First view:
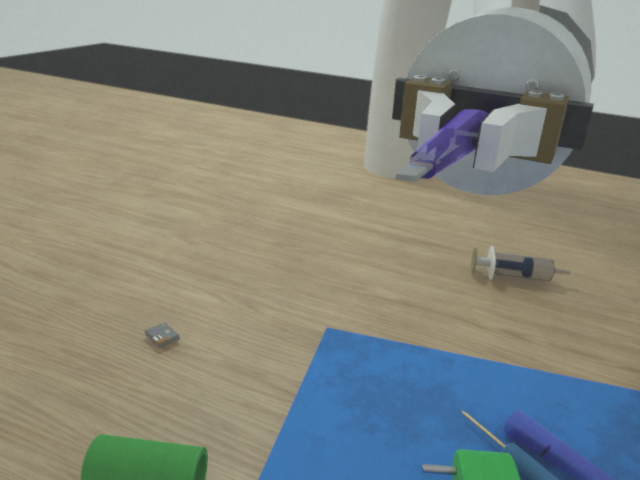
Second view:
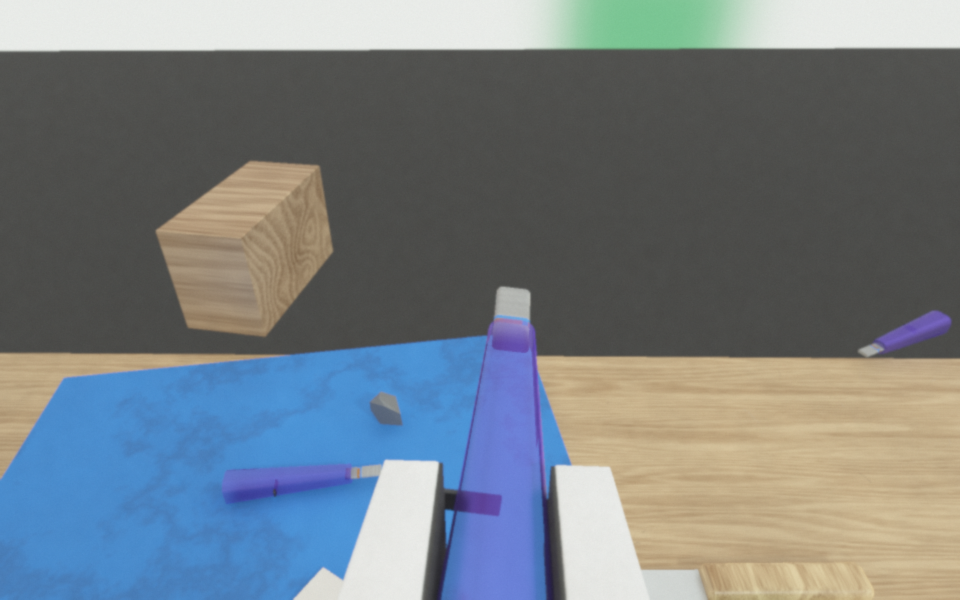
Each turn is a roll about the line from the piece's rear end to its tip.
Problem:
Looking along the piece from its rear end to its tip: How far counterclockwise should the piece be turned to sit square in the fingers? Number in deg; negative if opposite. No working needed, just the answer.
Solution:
5

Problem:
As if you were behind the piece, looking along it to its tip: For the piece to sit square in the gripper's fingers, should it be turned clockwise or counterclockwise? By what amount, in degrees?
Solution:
5° counterclockwise

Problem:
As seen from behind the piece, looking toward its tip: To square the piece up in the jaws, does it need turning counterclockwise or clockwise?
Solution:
Counterclockwise
